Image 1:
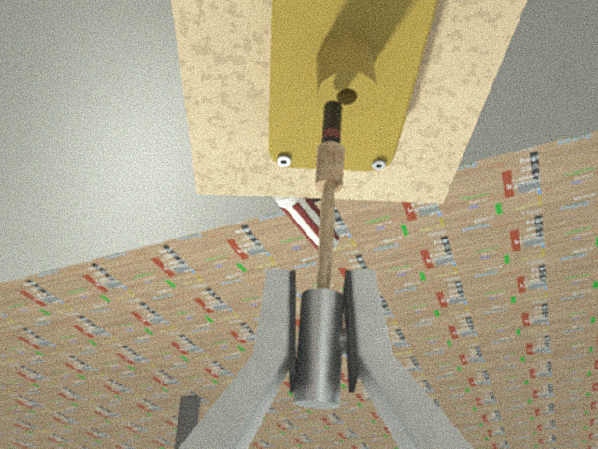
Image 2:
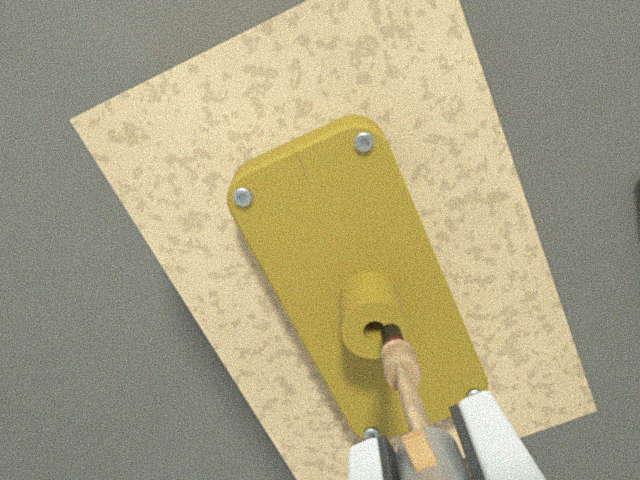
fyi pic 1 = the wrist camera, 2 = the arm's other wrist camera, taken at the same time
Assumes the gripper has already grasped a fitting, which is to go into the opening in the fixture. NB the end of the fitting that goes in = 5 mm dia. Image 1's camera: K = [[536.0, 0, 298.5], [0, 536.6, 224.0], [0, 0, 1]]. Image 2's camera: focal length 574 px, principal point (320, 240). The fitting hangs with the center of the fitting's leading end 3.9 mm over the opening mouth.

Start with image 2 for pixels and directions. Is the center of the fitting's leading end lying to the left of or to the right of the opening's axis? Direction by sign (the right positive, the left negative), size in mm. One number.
3.8
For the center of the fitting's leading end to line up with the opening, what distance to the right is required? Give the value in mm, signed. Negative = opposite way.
-3.8
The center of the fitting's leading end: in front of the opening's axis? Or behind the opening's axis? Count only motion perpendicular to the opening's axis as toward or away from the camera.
In front
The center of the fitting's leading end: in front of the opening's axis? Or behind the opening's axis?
In front
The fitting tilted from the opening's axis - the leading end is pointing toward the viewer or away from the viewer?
Away
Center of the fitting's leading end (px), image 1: (333, 106)
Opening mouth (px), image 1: (347, 96)
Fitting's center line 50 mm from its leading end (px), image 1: (323, 280)
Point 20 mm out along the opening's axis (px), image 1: (351, 147)
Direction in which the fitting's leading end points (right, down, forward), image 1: [0.07, -0.89, 0.45]
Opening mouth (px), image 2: (374, 330)
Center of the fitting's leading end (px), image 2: (390, 332)
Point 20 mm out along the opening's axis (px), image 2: (383, 380)
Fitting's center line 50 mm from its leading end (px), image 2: (424, 443)
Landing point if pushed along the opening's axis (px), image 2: (388, 324)
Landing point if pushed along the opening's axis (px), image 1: (332, 96)
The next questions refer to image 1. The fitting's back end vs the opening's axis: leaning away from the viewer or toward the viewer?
Away
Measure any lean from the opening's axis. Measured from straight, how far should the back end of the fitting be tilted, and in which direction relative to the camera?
11°, toward the camera
